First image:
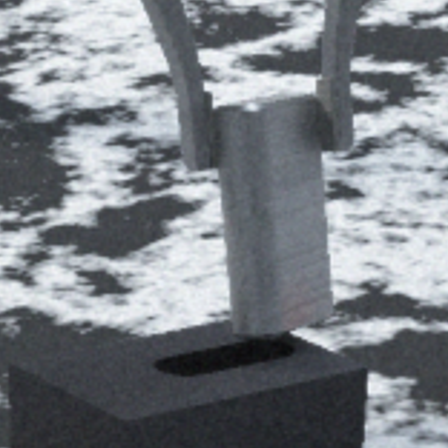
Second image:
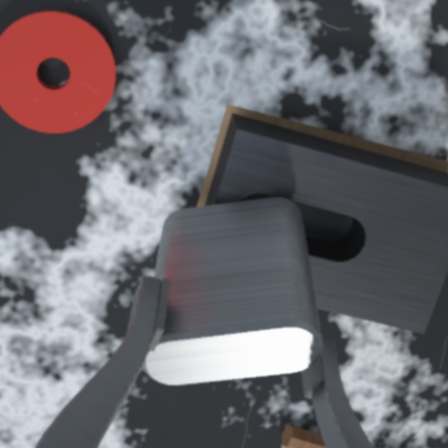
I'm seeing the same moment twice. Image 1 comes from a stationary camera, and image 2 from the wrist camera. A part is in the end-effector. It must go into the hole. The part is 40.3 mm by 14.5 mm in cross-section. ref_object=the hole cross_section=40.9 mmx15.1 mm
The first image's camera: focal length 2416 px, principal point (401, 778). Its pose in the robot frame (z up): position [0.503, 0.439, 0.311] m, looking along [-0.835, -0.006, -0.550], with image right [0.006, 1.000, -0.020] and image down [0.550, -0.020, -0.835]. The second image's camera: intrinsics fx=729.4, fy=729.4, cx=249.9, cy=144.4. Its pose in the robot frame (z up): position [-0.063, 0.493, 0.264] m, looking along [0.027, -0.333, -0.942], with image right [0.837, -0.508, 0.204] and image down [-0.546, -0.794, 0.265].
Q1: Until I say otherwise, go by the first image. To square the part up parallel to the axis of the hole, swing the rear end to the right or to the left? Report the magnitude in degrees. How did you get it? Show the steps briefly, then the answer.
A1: Leading end at (284, 326)
50 mm back along its center line: (267, 124)
If it were straight, that would be at (294, 129)
The difference has a component of 27.2 px to the left
At about 4.08 px/mm, that's 27.2 / 4.08 = 6.7 mm
Its rear end leans asin(6.7 / 50) = 8° that way, so its leading end points to the right
Final answer: 8° right

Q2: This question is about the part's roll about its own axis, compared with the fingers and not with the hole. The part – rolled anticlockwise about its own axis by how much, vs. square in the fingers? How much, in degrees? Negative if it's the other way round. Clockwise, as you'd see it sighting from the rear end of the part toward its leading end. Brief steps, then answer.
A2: Across its leading end, its midline runs from (263, 326) to (306, 326)
Square in the fingers, that would run from (271, 324) to (298, 328)
So it's rolled about 30° anticlockwise
Final answer: 30

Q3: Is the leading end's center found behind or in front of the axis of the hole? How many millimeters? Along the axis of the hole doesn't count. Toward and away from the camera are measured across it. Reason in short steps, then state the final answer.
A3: The first image: leading end at (284, 326), hole at (225, 357)
The second image: leading end at (232, 222), hole at (300, 228)
Let g be the gap along the axis, d the offset away from the first image's camera, and s the offset to the right in the first image
s ≈ 14.4 mm
In the first image it looks 8.6 mm out along the axis: 0.95 g + 0.32 d = 8.6
In the second image it looks -17.4 mm across the axis (right is positive): -0.98 d - 0.17 s = -17.4
Solving: g = 3.9 mm, d = 15.3 mm
Final answer: 15.3 mm behind

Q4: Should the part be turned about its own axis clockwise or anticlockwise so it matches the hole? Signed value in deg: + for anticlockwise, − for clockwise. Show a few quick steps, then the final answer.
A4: Across its leading end, its midline runs from (263, 326) to (306, 326)
Matched to the hole, that would run from (269, 324) to (299, 327)
So it's rolled about 25° anticlockwise
Final answer: -25

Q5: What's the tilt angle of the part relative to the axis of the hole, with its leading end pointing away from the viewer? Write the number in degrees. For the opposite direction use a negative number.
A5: -9

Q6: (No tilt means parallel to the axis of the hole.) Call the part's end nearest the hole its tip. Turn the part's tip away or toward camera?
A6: away
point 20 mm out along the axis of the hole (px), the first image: (228, 279)
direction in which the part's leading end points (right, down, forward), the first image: [0.07, 0.94, 0.33]
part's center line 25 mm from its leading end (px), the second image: (232, 273)
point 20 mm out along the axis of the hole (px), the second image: (311, 253)
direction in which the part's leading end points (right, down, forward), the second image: [-0.02, -0.43, 0.90]
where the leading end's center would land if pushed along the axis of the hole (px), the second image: (231, 218)
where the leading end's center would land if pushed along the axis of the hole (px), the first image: (283, 341)

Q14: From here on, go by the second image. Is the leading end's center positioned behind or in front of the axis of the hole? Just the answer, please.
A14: in front
